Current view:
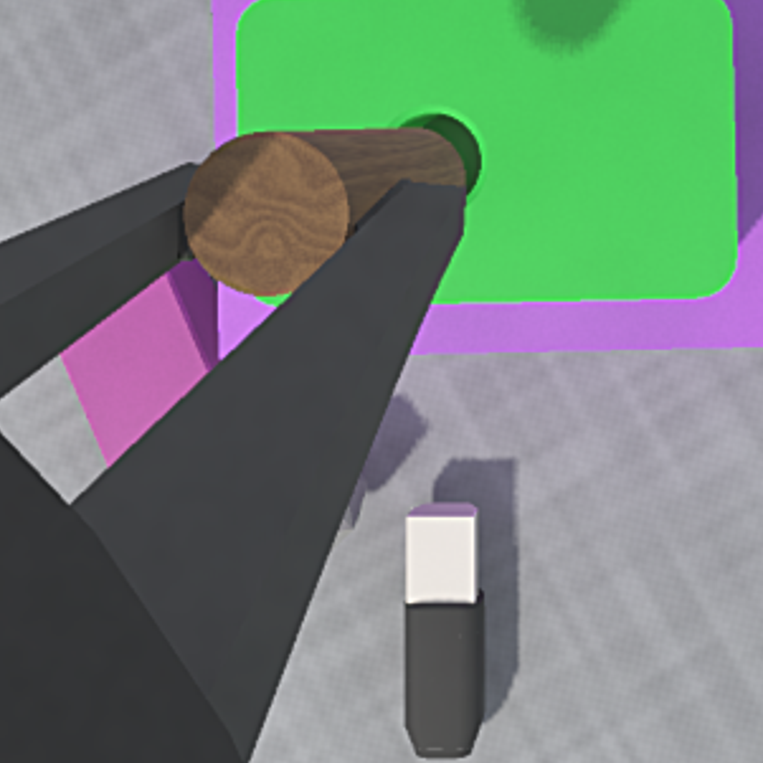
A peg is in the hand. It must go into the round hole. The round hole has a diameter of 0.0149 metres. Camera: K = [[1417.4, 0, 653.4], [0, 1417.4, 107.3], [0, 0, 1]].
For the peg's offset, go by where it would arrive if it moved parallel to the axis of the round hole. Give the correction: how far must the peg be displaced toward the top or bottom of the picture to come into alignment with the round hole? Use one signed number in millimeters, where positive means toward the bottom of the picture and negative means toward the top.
-1.8 mm

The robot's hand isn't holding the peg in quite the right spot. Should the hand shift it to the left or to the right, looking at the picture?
It should shift it to the left.

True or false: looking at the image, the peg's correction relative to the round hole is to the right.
False

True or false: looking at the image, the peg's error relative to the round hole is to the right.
True
